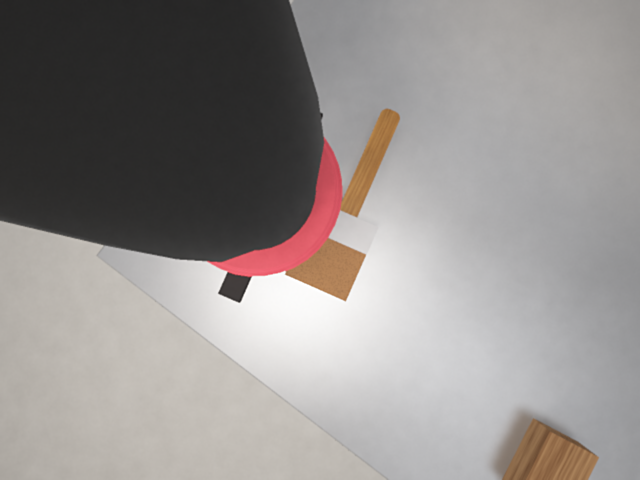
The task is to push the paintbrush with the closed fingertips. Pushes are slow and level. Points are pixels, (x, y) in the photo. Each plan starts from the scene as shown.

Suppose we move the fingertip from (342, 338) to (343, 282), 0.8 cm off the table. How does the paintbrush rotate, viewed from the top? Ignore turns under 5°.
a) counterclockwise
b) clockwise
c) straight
c

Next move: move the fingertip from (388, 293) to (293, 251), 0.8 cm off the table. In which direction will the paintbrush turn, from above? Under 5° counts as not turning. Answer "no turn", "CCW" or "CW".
CW

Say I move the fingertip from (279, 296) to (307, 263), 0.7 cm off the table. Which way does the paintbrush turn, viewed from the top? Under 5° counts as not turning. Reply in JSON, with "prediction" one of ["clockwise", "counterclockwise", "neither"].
{"prediction": "neither"}

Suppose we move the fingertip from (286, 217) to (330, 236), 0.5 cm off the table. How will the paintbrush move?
It slides, and turns counterclockwise by about 15° (seen from above).

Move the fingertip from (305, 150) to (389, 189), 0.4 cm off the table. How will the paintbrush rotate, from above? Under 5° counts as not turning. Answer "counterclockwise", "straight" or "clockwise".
clockwise

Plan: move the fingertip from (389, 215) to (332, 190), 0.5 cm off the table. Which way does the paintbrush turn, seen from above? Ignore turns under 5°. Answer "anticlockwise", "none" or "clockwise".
anticlockwise

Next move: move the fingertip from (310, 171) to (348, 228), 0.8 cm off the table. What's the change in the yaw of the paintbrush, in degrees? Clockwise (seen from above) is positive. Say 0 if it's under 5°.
0

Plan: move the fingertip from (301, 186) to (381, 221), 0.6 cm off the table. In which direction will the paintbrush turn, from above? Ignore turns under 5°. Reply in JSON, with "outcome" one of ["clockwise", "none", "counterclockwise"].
{"outcome": "clockwise"}

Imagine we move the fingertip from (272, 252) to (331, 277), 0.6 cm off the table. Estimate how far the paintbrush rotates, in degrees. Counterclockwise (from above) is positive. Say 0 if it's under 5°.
24
